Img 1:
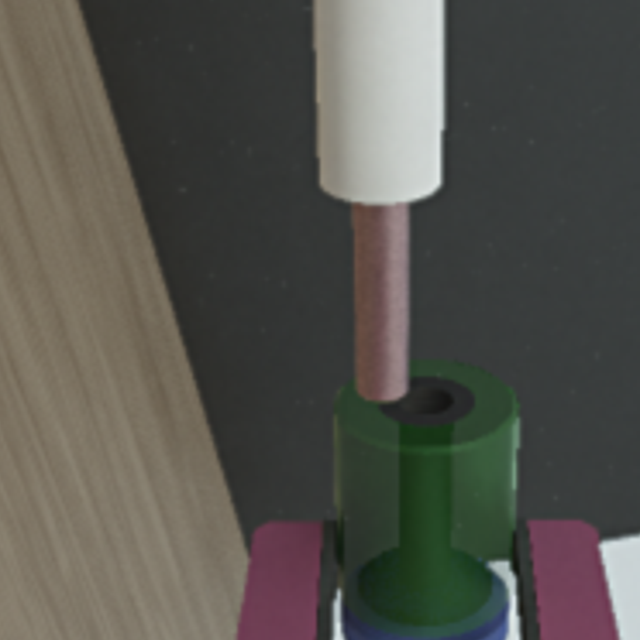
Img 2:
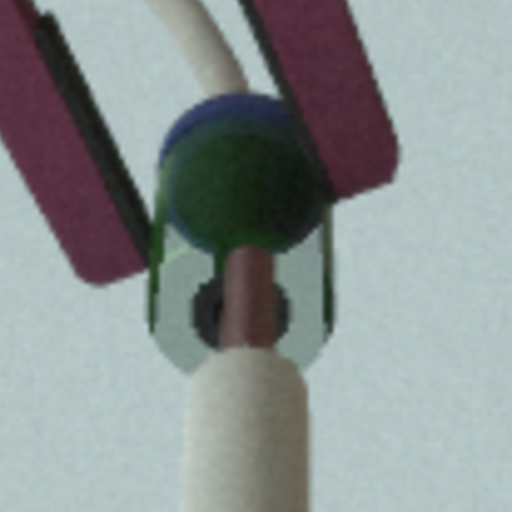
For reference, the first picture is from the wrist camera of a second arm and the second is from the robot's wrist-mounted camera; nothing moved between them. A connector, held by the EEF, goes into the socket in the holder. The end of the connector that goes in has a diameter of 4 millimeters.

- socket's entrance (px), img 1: (426, 400)
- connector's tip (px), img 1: (382, 394)
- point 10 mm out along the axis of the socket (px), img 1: (426, 293)
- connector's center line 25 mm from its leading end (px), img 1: (379, 86)
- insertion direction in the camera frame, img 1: [0.00, 0.86, 0.51]
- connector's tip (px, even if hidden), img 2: (249, 264)
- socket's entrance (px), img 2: (241, 313)
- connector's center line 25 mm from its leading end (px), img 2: (246, 456)
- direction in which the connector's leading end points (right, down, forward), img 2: [0.01, -0.60, 0.80]
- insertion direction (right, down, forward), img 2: [0.01, -0.60, 0.80]
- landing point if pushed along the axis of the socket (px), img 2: (250, 235)
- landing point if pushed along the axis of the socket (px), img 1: (383, 441)

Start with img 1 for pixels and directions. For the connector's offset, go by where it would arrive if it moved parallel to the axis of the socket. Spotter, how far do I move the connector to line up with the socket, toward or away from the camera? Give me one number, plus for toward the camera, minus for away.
-6 mm

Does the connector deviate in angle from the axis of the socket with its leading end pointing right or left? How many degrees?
0.0 degrees

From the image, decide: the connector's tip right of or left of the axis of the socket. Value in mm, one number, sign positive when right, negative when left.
-4

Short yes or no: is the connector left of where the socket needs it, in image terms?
Yes
